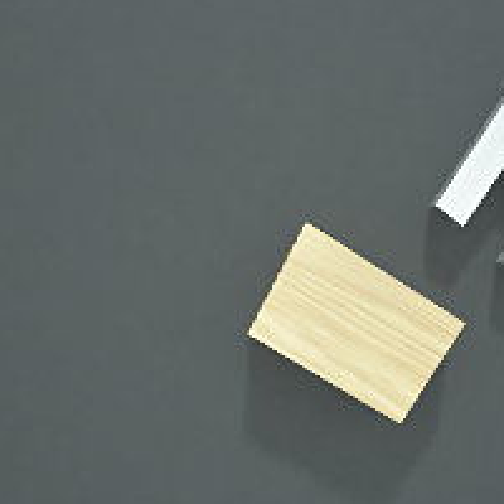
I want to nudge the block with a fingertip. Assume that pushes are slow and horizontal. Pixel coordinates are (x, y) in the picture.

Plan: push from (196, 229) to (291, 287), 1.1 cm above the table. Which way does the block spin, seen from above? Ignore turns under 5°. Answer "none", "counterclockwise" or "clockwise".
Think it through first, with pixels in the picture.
In the picture, it goes mostly right.
The center of mass is at (352, 326).
The push's line passes through the center of mass.
Pushing right, through the center of mass, slides it with almost no turn.
Answer: none
